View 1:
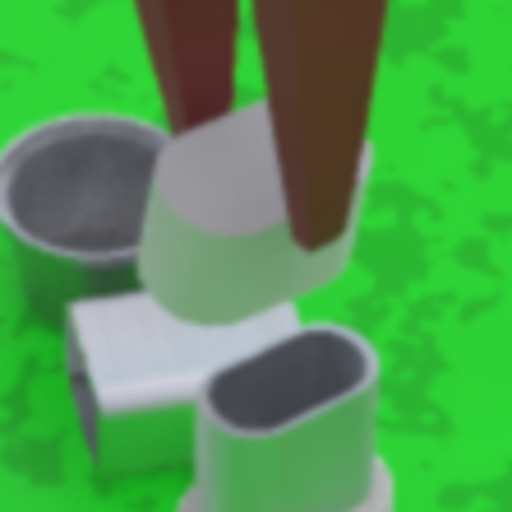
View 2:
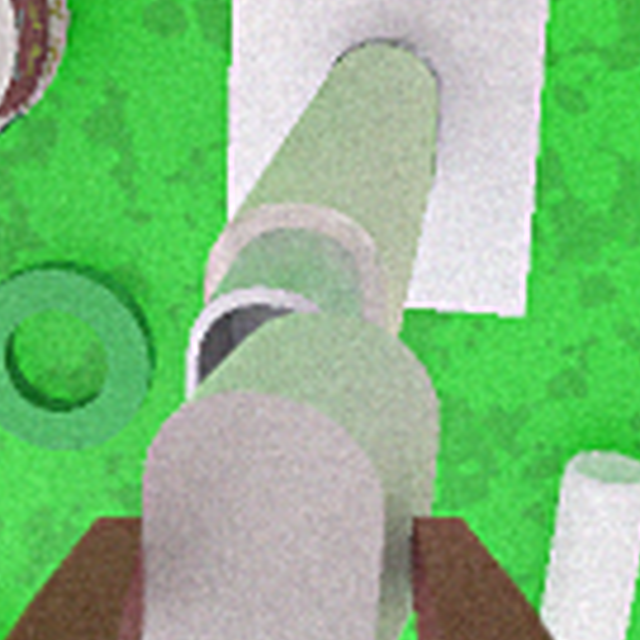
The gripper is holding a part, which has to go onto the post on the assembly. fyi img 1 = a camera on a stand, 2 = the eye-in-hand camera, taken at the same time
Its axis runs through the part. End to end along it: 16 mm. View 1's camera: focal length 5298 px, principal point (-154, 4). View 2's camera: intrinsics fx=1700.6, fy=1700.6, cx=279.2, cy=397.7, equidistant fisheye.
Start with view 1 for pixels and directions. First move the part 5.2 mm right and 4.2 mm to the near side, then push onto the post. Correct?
No. Tilt the part's tail end 7.2° left and 6.4° to the far side, pivoting on its leading end. Then make that move, and guide it straight on.
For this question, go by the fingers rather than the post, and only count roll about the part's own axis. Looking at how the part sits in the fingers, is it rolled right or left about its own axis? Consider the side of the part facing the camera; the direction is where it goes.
Left
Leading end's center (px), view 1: (243, 257)
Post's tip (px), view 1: (287, 380)
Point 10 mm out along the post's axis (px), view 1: (289, 314)
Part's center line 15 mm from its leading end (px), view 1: (263, 167)
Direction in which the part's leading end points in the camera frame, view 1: [-0.08, 0.67, 0.73]
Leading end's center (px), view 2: (326, 481)
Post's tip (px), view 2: (262, 421)
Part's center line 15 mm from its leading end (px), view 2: (259, 577)
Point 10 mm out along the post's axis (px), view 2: (243, 470)
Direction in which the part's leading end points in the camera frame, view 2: [0.30, -0.35, 0.89]
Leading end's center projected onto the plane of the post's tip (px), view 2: (346, 409)
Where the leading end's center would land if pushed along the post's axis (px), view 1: (242, 352)
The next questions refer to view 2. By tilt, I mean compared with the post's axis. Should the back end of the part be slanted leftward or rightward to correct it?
It should be slanted rightward.
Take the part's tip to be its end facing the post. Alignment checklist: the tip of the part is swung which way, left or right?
right
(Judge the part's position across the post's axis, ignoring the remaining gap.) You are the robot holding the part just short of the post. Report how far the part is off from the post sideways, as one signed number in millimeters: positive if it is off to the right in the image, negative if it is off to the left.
+5.8 mm
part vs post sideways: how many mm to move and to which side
5.8 mm, left
